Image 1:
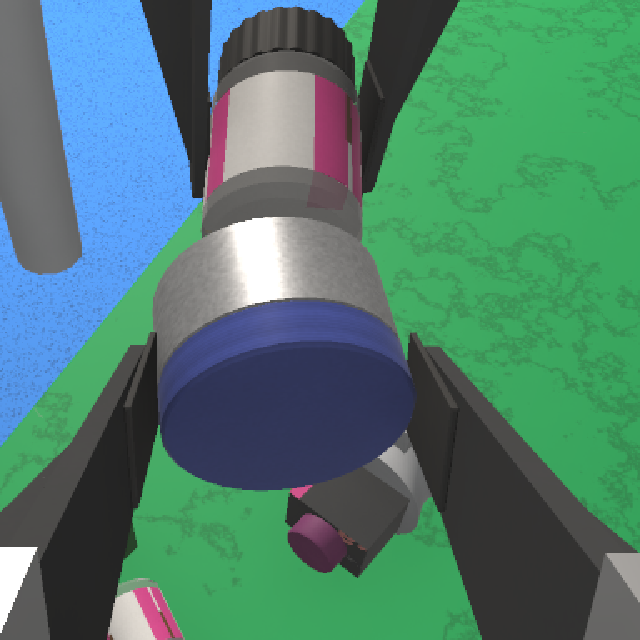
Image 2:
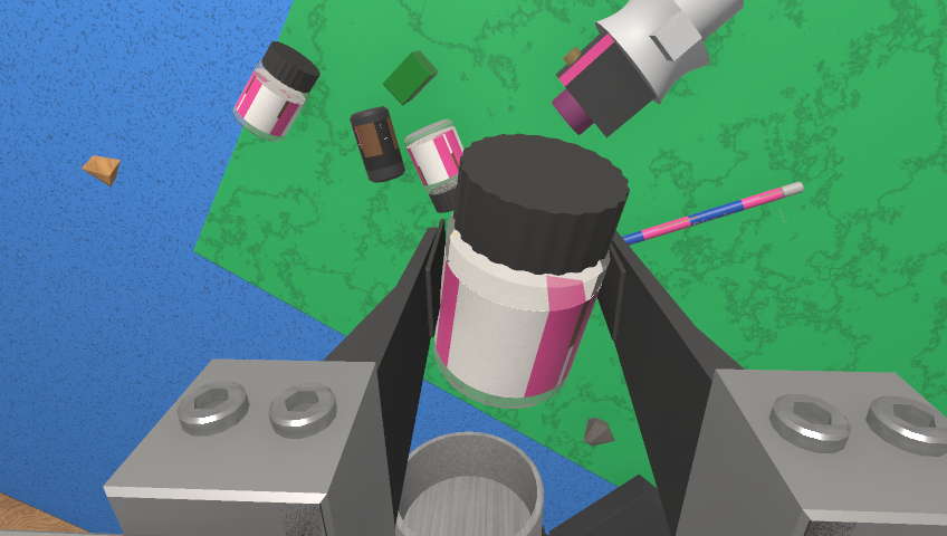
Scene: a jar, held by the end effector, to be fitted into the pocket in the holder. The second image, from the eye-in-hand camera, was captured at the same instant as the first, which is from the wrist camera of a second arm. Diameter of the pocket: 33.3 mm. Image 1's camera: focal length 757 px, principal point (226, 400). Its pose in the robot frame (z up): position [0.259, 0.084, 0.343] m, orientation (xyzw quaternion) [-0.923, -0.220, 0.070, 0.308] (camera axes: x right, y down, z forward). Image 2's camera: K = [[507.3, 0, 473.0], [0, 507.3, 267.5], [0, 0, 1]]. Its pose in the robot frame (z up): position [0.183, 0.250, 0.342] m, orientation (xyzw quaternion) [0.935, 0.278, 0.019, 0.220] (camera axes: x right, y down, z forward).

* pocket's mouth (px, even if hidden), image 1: (266, 304)
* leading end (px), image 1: (280, 244)
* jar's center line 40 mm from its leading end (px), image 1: (285, 95)
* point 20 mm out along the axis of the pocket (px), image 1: (251, 221)
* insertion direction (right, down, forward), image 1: [0.10, 0.80, -0.59]
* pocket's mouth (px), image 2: (466, 486)
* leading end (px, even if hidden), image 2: (500, 357)
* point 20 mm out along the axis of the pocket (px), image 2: (464, 420)
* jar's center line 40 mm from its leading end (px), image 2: (534, 212)
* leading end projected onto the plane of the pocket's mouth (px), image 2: (499, 446)
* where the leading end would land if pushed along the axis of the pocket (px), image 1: (303, 353)

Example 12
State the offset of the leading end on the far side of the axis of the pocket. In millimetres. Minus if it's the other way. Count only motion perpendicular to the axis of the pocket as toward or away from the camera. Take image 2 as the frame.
+12.6

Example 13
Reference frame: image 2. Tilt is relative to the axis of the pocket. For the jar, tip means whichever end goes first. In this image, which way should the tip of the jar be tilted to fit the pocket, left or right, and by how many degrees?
Right, 8 degrees

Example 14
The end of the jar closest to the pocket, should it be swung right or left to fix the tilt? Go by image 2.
It should be swung right.

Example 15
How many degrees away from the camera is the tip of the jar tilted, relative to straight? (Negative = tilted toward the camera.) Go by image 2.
12°

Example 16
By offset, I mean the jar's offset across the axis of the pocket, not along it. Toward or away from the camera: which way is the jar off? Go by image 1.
Away from the camera

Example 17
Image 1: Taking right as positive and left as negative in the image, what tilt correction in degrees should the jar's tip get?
11°

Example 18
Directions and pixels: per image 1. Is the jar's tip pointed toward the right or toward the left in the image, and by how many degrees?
Toward the left, 11°
